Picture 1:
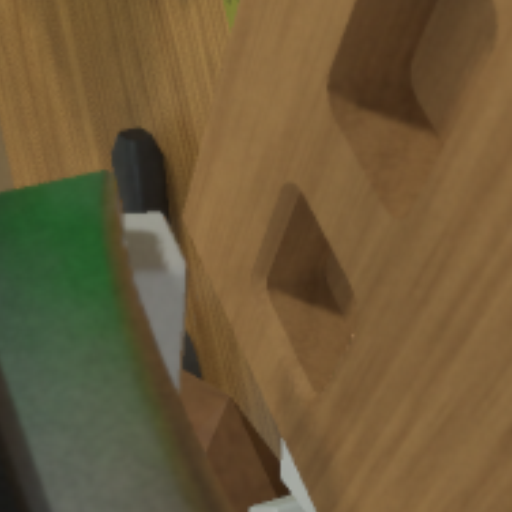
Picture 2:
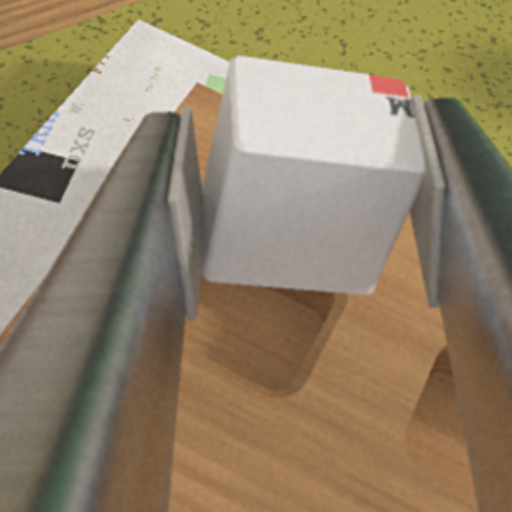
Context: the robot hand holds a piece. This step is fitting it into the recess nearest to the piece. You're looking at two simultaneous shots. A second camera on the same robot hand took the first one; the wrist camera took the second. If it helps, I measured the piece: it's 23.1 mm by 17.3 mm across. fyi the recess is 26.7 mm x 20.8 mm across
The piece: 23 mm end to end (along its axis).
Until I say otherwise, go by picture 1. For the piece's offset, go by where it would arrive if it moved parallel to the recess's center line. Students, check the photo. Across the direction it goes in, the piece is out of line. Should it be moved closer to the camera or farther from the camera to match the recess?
Farther
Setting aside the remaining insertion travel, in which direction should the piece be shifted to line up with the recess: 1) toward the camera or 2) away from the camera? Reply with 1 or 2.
2
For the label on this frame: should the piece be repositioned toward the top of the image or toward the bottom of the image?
Bottom
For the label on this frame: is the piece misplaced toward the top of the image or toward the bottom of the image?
Top
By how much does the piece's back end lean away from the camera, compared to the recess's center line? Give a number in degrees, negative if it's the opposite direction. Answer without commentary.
5.7
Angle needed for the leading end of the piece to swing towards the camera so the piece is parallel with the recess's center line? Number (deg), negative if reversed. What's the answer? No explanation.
-5.7
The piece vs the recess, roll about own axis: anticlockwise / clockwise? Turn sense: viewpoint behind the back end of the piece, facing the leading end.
Anticlockwise
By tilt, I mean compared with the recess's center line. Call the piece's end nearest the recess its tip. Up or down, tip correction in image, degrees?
Up 10.6°
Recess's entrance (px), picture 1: [299, 298]
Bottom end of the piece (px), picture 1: [171, 312]
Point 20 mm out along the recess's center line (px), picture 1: [170, 331]
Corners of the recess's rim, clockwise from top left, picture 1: [291, 185], [355, 308], [307, 404], [252, 289]
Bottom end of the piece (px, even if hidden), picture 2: [284, 241]
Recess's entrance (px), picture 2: [239, 298]
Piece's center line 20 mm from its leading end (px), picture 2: [321, 131]
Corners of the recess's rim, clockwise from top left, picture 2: [197, 212], [343, 285], [286, 393], [128, 312]
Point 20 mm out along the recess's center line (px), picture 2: [252, 229]
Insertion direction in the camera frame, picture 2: [-0.16, 0.57, 0.81]
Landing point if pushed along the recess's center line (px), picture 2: [267, 311]
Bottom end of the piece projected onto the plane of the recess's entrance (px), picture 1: [307, 279]
